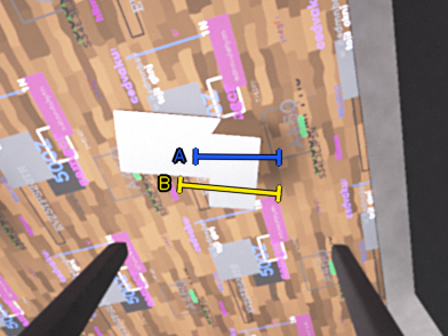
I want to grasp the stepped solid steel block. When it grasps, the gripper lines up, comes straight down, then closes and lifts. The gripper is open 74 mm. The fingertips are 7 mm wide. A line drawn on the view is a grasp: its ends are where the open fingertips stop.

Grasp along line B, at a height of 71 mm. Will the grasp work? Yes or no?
No
